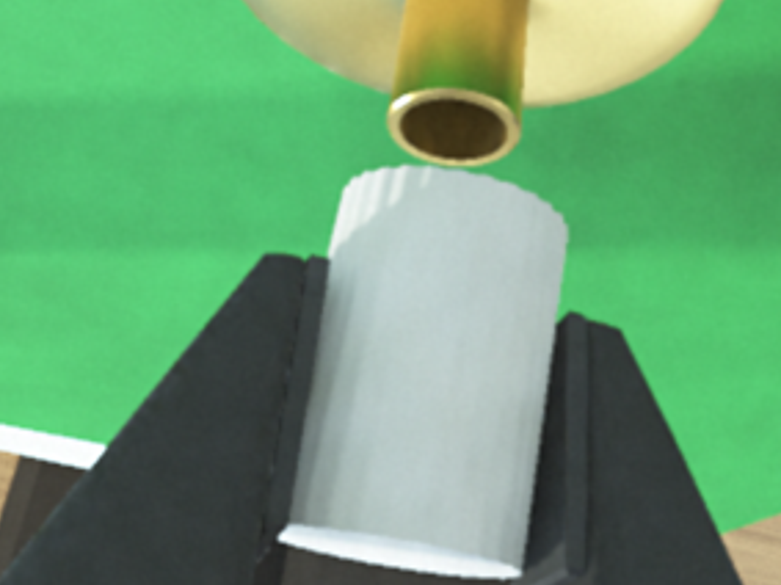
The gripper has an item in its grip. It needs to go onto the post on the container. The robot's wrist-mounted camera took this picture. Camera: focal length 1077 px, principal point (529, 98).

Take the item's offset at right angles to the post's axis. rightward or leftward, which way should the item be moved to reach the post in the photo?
leftward
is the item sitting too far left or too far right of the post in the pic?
too far right
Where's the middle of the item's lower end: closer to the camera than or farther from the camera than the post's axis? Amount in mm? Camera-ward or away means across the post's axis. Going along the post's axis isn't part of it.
closer, 3.1 mm
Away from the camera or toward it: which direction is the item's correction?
Away from the camera.
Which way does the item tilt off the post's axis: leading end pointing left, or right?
right
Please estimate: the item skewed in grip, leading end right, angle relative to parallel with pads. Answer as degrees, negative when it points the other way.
2.9
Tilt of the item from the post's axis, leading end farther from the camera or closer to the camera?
closer
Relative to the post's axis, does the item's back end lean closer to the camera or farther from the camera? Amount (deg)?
farther, 7.5 degrees
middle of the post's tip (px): (453, 130)
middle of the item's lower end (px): (455, 217)
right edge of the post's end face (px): (520, 137)
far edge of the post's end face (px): (450, 166)
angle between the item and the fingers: 10.7 degrees
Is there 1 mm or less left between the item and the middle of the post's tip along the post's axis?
no
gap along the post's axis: 10.0 mm
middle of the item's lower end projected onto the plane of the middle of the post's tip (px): (466, 111)
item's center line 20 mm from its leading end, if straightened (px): (428, 479)
